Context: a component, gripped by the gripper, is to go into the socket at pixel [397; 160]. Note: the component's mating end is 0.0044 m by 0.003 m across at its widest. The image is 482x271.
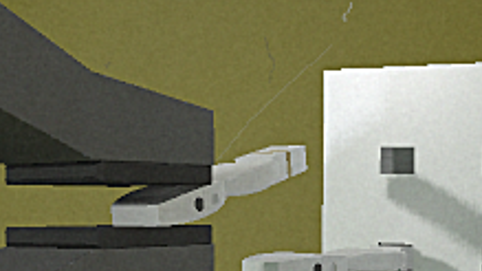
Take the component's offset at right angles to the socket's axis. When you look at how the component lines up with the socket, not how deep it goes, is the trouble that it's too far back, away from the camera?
Yes

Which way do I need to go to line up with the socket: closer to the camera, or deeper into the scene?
Closer to the camera.

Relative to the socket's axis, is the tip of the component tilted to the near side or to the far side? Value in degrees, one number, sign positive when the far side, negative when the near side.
13

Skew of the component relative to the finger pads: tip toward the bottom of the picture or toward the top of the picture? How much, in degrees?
Up, 9 degrees

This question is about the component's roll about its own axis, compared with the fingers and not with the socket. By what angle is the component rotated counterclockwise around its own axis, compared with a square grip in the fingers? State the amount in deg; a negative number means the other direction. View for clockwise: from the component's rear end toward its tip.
1

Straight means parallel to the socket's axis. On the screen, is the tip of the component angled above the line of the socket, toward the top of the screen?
Yes

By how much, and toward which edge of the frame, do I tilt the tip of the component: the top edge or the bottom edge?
8° toward the bottom edge

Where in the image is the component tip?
(289, 158)

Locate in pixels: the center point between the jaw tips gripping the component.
(166, 205)

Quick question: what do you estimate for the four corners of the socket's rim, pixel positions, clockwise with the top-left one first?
(380, 146), (414, 146), (414, 174), (380, 174)

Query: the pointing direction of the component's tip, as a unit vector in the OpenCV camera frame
[0.47, -0.16, 0.87]

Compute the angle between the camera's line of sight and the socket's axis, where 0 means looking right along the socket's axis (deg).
26 degrees

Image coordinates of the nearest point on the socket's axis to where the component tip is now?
(341, 155)

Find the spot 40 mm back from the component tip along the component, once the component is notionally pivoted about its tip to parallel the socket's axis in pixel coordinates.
(60, 143)

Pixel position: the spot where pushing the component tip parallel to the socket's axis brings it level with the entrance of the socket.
(348, 162)
